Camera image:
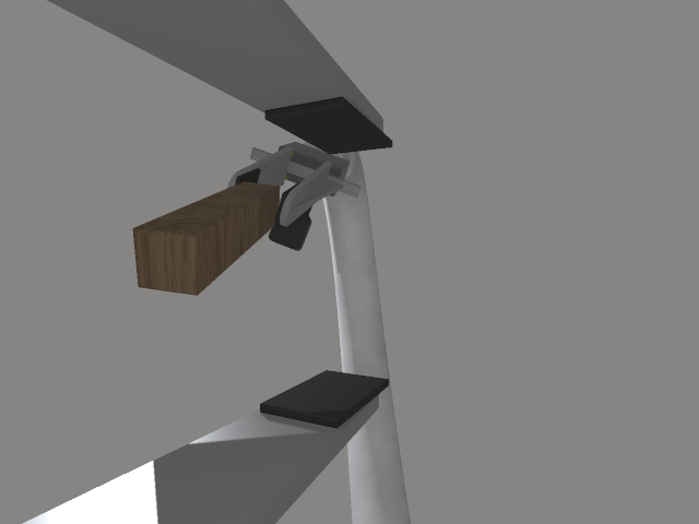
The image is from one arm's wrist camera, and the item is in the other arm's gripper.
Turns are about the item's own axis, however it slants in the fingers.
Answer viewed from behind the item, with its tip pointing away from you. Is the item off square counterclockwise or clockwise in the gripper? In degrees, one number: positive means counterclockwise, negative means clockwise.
-13
